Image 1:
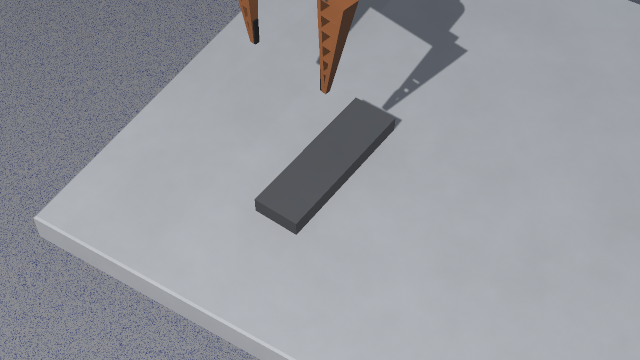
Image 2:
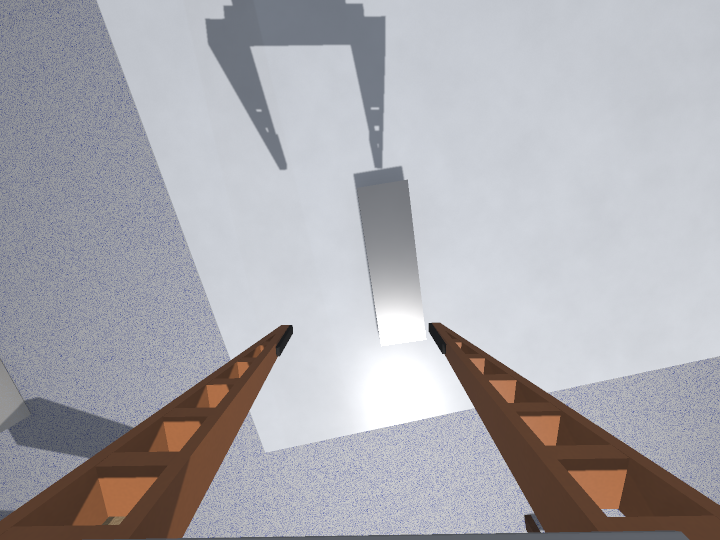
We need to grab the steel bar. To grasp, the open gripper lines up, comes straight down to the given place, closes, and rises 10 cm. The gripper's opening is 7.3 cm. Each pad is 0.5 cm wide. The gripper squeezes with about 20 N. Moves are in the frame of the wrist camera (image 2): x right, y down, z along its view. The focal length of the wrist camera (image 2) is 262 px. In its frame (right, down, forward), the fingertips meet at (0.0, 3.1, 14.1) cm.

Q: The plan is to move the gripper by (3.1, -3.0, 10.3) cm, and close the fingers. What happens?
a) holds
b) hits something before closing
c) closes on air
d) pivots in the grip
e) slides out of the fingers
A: a

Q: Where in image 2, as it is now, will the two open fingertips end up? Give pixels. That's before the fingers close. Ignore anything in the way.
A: (354, 272) and (432, 271)

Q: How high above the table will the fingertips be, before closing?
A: 0.7 cm
